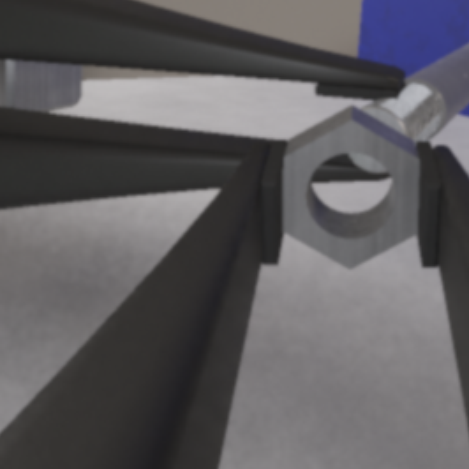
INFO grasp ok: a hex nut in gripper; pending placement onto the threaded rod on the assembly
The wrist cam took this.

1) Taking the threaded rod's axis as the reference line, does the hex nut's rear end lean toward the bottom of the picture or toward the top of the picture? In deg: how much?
2° down
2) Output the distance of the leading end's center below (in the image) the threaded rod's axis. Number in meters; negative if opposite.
0.003
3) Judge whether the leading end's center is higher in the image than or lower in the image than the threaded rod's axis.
Lower
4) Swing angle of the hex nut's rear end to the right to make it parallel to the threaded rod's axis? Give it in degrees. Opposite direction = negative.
-19
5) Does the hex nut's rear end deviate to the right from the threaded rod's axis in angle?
Yes
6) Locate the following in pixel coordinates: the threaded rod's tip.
(374, 140)
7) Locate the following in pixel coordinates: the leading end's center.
(351, 173)
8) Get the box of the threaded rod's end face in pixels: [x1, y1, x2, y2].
[343, 106, 407, 173]
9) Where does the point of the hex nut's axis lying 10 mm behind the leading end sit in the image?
(350, 195)
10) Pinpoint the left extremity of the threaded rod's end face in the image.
(342, 137)
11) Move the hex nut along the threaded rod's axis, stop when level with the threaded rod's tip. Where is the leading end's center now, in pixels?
(373, 156)
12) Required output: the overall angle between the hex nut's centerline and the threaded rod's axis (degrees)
19
